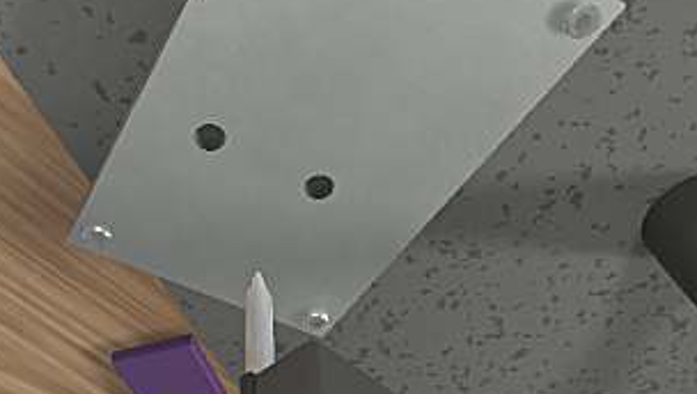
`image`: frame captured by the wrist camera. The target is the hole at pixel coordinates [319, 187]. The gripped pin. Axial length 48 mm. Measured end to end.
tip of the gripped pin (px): [257, 273]
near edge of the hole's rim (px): [318, 175]
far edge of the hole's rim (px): [319, 199]
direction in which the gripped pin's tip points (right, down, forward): [0.00, -0.73, 0.68]
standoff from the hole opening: 0.043 m
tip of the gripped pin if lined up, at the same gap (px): [337, 337]
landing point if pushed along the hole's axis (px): [253, 123]
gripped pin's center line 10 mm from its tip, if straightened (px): [259, 317]
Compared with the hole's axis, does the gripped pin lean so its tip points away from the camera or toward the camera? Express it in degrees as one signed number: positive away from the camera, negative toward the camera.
0
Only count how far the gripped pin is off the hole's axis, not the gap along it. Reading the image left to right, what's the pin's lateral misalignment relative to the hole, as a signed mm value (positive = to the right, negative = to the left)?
-12 mm
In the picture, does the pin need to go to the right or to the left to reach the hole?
It needs to go to the right.
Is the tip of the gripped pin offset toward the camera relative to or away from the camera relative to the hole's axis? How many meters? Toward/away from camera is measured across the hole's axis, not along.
toward, 0.017 m
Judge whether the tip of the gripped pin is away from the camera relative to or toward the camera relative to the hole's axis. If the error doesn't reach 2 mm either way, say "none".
toward
